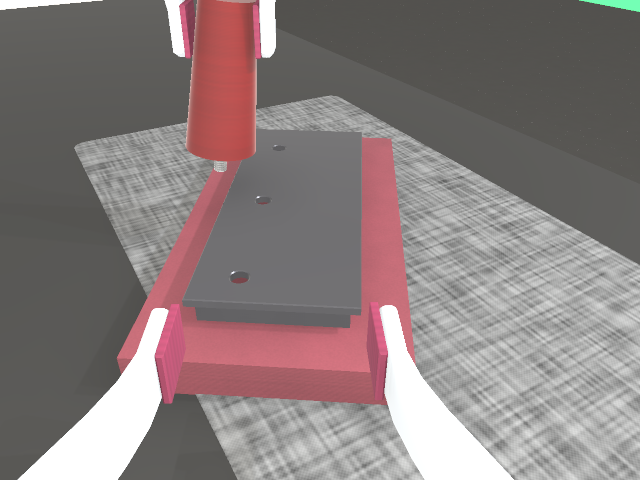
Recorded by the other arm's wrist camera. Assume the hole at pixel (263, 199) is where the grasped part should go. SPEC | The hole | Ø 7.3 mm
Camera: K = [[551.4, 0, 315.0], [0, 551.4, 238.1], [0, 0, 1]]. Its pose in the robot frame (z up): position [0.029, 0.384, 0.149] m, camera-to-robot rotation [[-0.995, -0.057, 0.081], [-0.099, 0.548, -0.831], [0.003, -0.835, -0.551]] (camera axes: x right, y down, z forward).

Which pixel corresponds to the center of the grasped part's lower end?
(220, 169)
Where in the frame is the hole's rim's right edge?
(271, 199)
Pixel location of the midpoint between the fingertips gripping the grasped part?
(226, 53)
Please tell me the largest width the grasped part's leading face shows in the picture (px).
13 px
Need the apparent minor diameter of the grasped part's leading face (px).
5 px
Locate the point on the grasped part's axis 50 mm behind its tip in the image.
(224, 60)
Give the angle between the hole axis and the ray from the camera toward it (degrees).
61 degrees
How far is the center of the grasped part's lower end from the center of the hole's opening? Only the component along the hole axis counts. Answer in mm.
8.0 mm
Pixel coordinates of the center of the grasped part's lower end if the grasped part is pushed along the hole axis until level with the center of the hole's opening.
(221, 184)
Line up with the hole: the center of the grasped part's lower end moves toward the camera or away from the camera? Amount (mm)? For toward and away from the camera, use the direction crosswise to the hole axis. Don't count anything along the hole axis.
Toward, 17.3 mm
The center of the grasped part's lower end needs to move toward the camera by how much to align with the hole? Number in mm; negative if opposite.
17.3
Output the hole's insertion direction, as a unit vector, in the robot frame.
[0.00, 0.00, -1.00]
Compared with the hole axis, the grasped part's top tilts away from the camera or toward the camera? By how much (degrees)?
Away, 2 degrees
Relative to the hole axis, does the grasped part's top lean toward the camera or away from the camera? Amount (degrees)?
Away, 2 degrees
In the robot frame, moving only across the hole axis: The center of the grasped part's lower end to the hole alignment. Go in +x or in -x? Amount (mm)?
-x, 22.0 mm
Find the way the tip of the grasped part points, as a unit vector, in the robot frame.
[0.12, 0.06, -0.99]
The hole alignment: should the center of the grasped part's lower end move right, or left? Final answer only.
Right
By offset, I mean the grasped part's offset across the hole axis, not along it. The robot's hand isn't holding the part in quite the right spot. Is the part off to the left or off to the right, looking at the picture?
It's off to the left.
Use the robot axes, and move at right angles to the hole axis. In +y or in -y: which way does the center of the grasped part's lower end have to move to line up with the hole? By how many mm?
+y, 12.3 mm
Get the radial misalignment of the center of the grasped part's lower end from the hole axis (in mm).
25.2 mm
